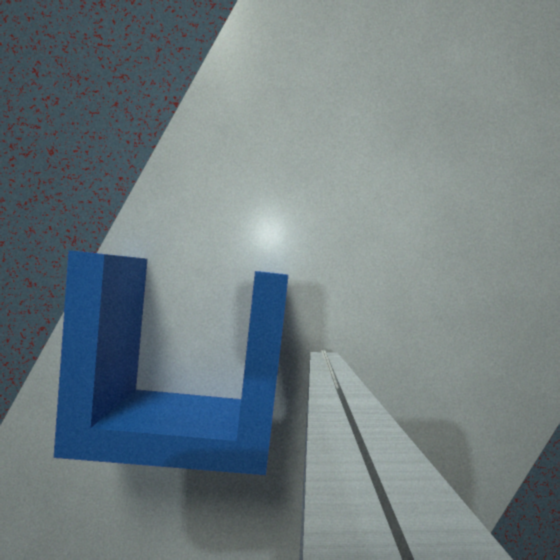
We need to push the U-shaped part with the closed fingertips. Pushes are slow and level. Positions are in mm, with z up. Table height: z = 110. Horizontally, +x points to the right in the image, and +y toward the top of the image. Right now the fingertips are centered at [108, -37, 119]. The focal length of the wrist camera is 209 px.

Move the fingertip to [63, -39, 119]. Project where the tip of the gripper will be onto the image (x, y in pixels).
[242, 365]

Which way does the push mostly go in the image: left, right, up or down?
left

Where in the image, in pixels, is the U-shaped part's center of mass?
[183, 372]

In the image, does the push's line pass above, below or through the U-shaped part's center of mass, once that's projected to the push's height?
Through it

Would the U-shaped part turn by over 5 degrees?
No

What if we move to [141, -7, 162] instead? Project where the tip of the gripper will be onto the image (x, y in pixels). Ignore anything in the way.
[443, 330]

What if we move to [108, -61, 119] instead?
[321, 402]
